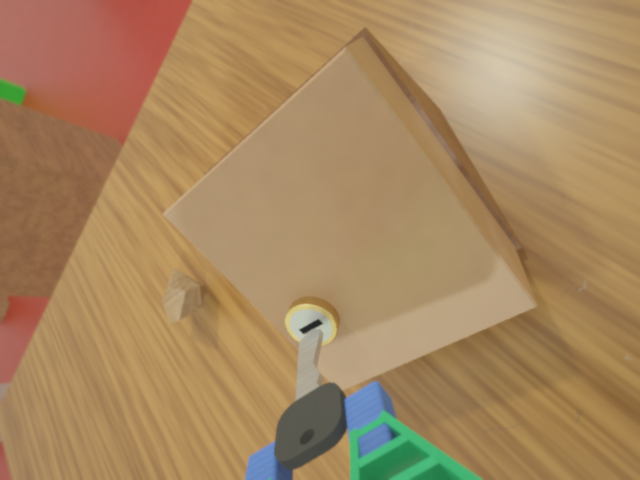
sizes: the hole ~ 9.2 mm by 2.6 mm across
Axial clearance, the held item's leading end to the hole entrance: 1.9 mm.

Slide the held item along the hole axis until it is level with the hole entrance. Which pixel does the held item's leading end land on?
x=312, y=329

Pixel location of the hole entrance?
x=310, y=326

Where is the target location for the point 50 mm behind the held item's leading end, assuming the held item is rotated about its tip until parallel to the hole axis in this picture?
x=264, y=478

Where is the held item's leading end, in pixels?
x=311, y=333

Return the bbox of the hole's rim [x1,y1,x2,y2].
[298, 318, 323, 334]

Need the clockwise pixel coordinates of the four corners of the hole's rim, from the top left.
x=298, y=329, x=318, y=318, x=323, y=323, x=303, y=334

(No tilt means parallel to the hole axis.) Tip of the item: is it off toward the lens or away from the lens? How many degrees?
Away from the lens, 16°

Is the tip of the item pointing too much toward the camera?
No

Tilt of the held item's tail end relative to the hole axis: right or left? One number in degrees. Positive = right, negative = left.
9

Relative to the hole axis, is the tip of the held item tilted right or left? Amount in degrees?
left, 9°

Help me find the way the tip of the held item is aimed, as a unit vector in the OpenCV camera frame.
[-0.02, -0.29, 0.96]

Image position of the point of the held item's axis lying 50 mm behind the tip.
x=310, y=448
